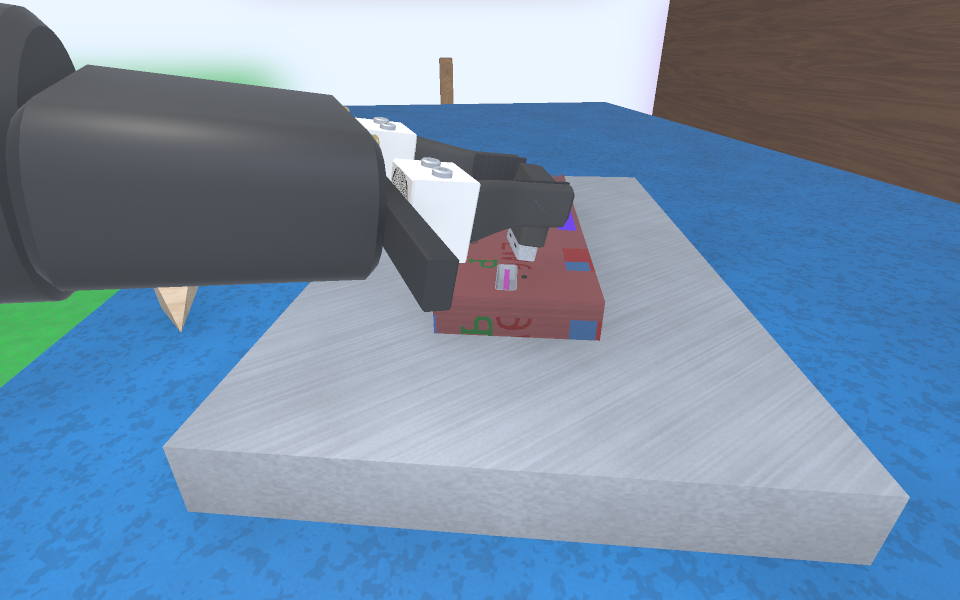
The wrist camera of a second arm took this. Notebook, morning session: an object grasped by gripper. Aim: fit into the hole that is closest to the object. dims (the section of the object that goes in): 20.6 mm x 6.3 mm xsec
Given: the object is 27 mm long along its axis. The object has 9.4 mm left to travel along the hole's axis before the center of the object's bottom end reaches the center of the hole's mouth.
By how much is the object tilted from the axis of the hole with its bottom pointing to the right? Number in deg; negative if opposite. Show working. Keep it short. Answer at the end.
Bottom at x=519, y=248
20 mm back along its center line: x=532, y=194
If it were straight, that would be at x=522, y=193
The difference has a component of 10.8 px to the right
At about 3.01 px/mm, that's 10.8 / 3.01 = 3.6 mm
Its rear end leans asin(3.6 / 20) = 10° that way, so its bottom points to the left
=> -10

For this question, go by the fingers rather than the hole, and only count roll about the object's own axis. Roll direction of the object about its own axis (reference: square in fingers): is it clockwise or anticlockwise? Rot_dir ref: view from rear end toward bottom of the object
Clockwise

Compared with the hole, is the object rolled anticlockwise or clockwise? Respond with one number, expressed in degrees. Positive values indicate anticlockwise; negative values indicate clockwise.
12

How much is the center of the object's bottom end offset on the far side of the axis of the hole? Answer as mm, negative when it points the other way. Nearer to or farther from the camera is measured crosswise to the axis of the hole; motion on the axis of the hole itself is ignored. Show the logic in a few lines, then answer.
Bottom at x=519, y=248, hole at x=506, y=276
Gap along the axis ≈ 9.4 mm
Pushed straight in, it lands at x=518, y=273
Its miss has a component of 4.0 px further from the camera
Scale that way ≈ 1.17 px/mm
Offset = 4.0 / 1.17 = 3.4 mm
=> 3.4

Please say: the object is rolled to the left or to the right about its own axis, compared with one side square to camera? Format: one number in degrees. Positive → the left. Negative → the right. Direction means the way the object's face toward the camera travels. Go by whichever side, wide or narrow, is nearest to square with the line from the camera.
-17

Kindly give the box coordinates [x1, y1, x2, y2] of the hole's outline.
[495, 264, 516, 290]

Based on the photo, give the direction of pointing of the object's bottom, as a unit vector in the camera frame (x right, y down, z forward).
[-0.18, 0.87, 0.46]

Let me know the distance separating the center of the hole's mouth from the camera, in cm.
17.3 cm
